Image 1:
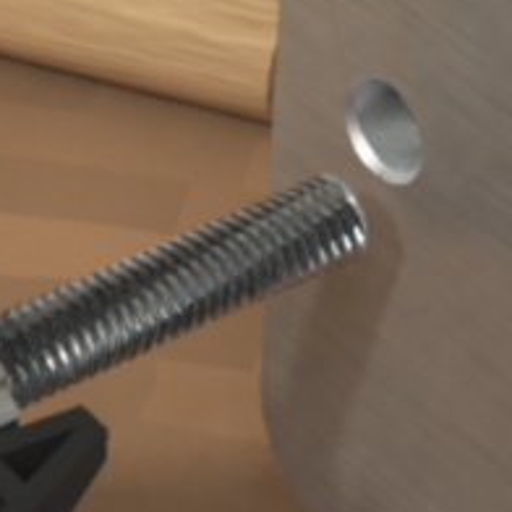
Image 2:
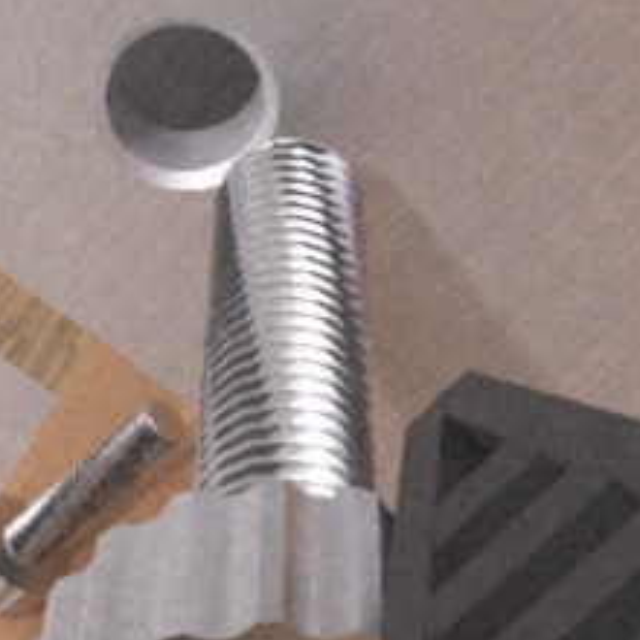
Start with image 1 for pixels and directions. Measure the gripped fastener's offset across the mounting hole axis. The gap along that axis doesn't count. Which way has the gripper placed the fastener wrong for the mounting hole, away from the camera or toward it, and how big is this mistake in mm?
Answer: Away from the camera, 5.0 mm.
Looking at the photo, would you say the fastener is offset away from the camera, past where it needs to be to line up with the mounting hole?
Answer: Yes
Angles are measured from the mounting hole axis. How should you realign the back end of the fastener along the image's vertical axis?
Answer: Tilt it down
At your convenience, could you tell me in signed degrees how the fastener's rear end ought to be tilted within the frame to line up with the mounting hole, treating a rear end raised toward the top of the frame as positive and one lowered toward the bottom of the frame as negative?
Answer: -2.2°
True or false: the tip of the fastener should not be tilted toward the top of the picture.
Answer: False
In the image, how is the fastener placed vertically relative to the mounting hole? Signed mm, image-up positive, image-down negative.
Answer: -6.5 mm
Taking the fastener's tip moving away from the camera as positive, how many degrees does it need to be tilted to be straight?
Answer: 2.4°
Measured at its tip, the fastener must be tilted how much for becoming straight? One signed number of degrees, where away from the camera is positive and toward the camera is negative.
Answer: +2.4°
